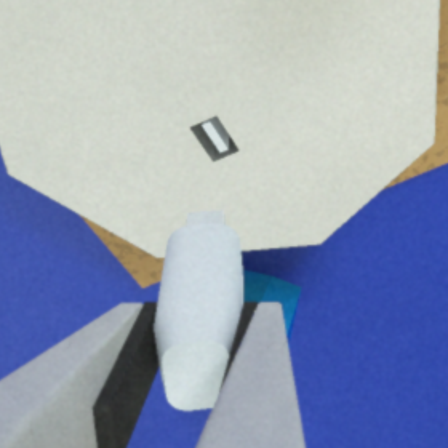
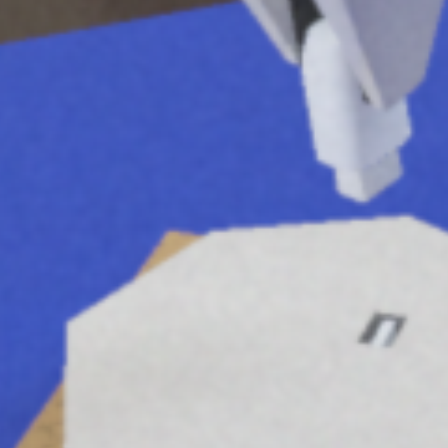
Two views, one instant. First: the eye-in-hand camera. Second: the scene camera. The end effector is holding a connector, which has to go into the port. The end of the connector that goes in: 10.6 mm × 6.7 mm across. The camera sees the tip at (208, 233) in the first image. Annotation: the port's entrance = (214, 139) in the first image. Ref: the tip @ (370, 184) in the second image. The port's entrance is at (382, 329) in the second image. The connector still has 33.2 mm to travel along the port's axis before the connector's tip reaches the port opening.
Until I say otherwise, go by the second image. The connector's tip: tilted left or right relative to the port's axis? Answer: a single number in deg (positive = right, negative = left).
6
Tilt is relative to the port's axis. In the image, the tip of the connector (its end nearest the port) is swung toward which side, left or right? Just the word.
right
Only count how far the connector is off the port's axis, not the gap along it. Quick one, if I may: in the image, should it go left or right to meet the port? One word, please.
right
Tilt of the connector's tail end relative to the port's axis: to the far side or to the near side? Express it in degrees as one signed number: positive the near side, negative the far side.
2
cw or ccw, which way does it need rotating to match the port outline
ccw
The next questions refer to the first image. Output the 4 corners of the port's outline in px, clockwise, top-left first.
(189, 127), (216, 115), (240, 150), (213, 162)
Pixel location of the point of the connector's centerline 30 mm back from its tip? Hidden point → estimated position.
(199, 347)
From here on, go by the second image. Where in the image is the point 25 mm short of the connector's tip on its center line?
(352, 73)
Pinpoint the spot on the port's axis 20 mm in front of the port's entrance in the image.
(379, 243)
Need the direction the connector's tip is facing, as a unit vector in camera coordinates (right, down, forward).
[0.09, 0.85, 0.52]
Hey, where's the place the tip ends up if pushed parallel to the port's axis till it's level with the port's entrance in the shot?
(376, 328)
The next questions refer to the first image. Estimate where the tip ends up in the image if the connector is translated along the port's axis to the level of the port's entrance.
(219, 137)
